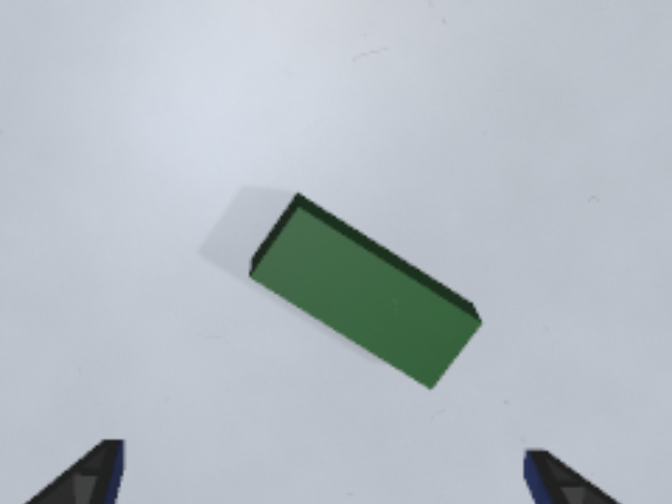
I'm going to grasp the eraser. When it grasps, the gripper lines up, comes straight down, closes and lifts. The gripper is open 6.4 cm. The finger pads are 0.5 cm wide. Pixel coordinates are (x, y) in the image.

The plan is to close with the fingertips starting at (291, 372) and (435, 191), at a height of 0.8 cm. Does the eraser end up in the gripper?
Yes
